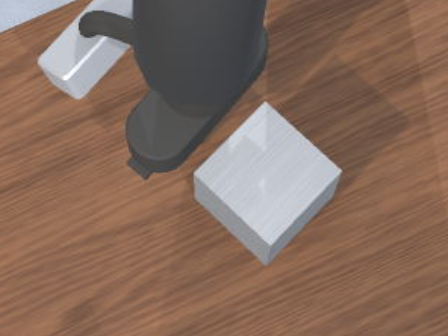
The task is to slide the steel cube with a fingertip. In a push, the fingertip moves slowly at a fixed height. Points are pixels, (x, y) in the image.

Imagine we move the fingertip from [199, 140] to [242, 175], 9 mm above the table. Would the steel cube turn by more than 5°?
No.
